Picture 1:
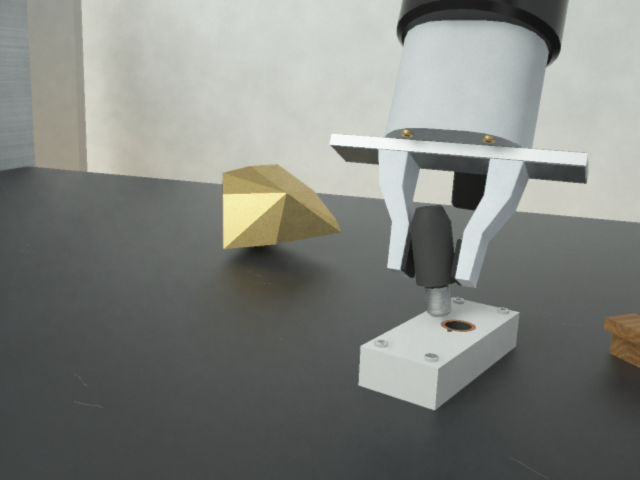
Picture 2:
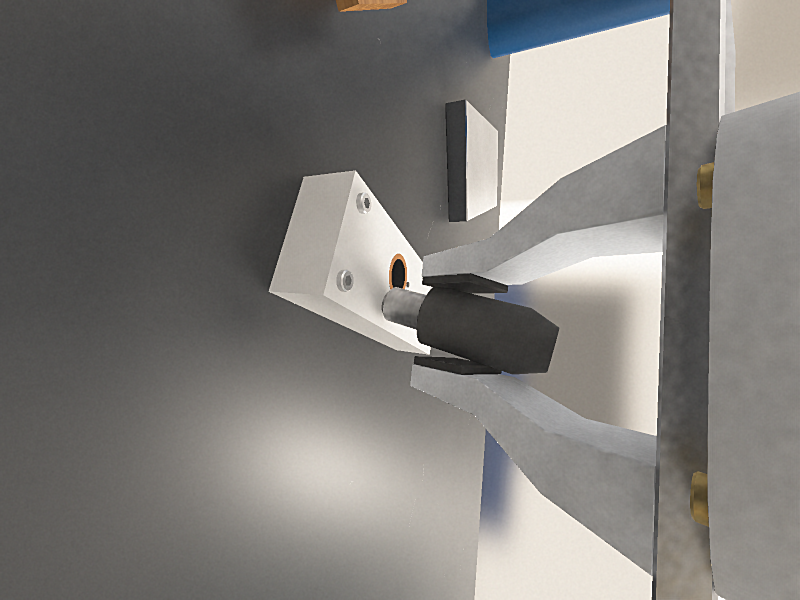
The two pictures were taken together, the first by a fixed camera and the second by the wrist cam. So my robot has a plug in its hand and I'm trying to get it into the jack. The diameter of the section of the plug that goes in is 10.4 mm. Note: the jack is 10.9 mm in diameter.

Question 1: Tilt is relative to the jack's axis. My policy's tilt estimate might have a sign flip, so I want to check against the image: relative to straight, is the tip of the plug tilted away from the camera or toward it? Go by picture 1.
The tip is tilted toward the camera.
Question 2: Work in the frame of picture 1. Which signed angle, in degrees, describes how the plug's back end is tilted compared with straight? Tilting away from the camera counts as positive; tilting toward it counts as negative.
+4°
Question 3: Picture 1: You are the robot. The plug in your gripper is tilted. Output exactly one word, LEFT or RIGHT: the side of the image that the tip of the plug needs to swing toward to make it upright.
LEFT
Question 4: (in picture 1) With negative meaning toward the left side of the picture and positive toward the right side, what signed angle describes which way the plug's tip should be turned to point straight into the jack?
-10°
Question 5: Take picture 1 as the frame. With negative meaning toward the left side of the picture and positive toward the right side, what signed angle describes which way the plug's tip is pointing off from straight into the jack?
+10°
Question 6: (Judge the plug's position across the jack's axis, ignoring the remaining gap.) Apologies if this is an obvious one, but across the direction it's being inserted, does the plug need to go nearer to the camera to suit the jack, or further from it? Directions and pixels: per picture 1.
nearer
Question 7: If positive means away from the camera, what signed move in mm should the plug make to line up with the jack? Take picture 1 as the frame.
-9.0 mm
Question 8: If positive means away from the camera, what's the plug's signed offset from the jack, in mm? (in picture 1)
+9.0 mm
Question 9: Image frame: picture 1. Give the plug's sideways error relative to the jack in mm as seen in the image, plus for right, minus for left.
-7.8 mm
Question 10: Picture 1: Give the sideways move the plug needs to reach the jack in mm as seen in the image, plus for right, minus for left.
+7.8 mm
